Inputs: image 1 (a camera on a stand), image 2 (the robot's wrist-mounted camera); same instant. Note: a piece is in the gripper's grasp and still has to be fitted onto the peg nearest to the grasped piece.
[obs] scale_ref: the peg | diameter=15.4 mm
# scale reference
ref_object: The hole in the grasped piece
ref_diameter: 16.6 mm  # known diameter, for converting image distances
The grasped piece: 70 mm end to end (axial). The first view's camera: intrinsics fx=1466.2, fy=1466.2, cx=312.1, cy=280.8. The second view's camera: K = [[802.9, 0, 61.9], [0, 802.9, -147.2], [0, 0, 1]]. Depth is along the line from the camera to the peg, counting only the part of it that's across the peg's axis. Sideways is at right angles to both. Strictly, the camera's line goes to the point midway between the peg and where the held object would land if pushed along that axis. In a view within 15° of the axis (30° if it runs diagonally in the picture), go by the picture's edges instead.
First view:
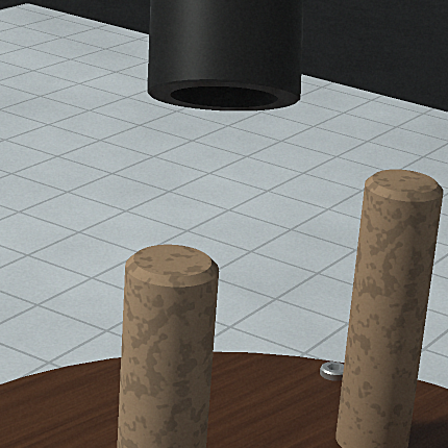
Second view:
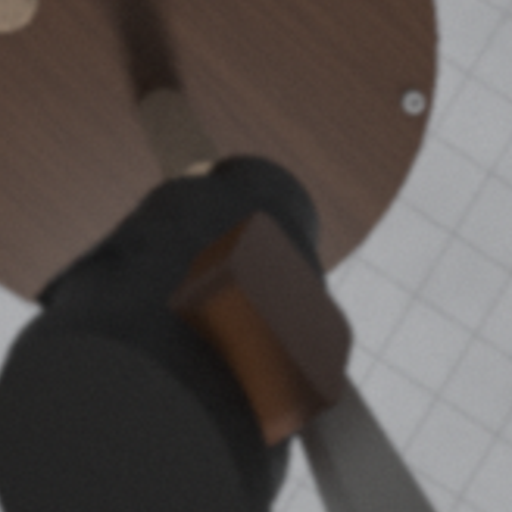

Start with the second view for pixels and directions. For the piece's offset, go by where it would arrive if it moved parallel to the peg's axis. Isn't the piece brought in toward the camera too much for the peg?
Yes
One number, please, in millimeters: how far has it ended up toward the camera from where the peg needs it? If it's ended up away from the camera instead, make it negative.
+4.1 mm
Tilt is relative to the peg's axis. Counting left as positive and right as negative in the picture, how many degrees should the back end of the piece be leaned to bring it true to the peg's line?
-25°
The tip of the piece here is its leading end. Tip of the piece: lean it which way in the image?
Left
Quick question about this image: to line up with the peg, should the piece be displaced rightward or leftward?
It should be displaced leftward.
